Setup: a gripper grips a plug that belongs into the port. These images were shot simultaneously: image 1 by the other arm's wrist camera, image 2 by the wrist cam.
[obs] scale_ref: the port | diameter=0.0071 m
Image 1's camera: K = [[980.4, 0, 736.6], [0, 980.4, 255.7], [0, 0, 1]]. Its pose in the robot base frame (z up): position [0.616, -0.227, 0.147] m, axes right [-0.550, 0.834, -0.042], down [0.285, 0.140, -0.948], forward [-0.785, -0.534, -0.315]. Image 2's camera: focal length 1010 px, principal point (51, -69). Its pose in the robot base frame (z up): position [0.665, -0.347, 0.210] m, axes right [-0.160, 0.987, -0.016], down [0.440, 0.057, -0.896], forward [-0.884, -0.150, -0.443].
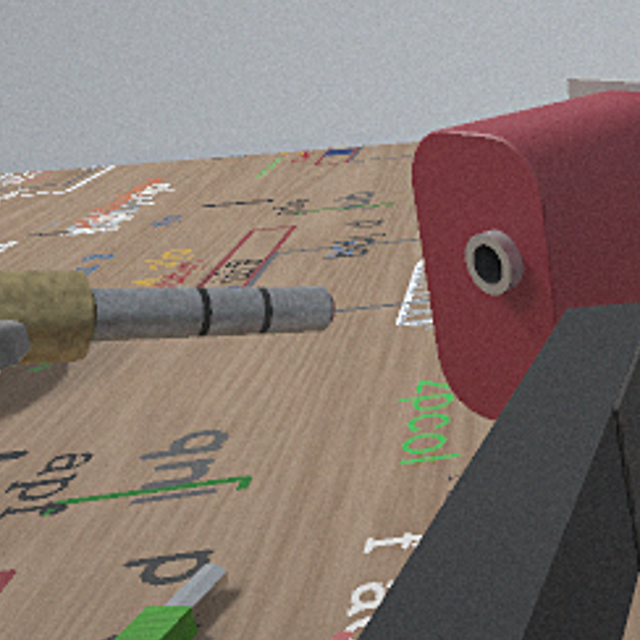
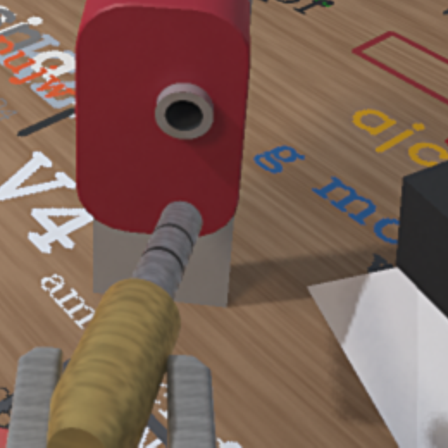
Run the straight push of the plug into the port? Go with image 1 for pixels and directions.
Not yet. Swing the plug's tail end 18 degrees down in the image and 2 degrees toward the camera, pivoting on its tip. Shift the plug 2.4 mm down in the image and 2.2 mm away from the camera. Then push it straight in.
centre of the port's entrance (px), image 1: (487, 264)
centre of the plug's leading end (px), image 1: (327, 308)
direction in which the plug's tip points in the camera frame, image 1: [0.66, 0.01, 0.75]
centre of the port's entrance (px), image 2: (183, 115)
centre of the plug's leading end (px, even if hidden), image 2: (183, 217)
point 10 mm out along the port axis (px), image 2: (181, 149)
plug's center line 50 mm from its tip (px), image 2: (98, 411)
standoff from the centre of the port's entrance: 30.6 mm
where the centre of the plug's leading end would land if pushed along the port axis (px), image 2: (190, 102)
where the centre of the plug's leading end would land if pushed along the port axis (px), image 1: (490, 248)

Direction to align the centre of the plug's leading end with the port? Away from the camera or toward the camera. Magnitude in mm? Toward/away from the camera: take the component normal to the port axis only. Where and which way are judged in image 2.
away, 3.1 mm

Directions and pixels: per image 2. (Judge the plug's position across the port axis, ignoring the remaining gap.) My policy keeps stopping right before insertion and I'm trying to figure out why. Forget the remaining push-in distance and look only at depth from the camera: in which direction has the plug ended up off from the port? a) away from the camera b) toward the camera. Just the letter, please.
b
